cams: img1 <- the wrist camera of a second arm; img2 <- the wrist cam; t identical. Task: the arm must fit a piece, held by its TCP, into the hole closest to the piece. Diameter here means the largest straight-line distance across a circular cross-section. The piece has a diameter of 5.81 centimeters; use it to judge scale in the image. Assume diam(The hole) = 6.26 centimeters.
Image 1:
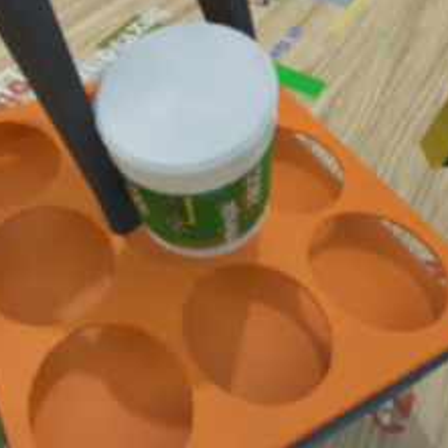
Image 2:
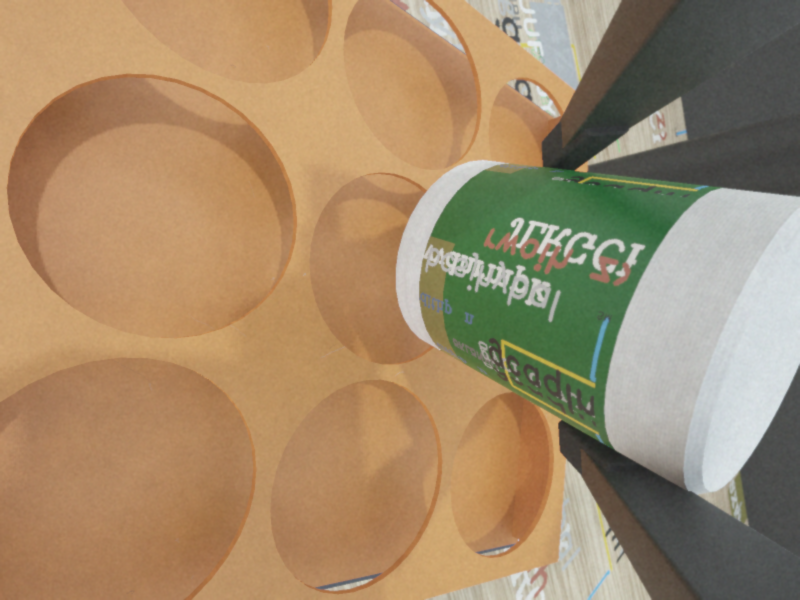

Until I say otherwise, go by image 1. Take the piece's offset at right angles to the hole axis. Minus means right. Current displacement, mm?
-11 mm

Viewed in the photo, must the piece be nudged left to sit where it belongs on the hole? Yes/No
Yes

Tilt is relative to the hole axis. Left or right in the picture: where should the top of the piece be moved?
Right

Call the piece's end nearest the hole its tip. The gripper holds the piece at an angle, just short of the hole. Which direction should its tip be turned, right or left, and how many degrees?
Left, 10.7 degrees

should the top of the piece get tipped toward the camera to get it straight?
no

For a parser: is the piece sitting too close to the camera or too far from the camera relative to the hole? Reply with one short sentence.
It is too close to the camera.
